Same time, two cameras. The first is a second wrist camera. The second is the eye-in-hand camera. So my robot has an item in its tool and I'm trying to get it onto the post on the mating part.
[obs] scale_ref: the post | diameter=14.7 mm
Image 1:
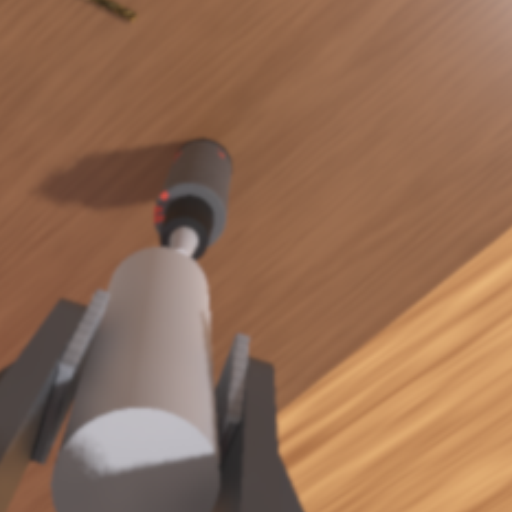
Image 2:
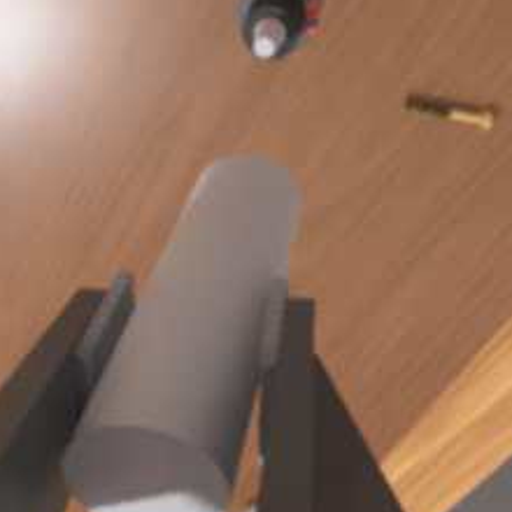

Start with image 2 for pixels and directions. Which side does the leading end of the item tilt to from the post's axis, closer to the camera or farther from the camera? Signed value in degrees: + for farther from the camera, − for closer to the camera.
-5.9
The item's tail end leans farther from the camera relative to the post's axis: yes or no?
yes
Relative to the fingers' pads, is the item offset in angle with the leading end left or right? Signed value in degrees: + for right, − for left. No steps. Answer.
5.1
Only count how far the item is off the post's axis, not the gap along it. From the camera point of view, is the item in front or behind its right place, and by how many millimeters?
Behind, 10.7 mm
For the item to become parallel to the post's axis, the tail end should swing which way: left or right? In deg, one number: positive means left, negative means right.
-2.1
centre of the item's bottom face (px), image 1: [158, 293]
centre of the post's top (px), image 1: [179, 257]
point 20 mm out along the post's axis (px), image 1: [170, 294]
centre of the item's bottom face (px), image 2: [248, 199]
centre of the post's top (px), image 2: [264, 47]
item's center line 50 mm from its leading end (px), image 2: [149, 473]
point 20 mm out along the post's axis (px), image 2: [251, 79]
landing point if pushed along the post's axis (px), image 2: [277, 99]
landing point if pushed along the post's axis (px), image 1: [182, 210]
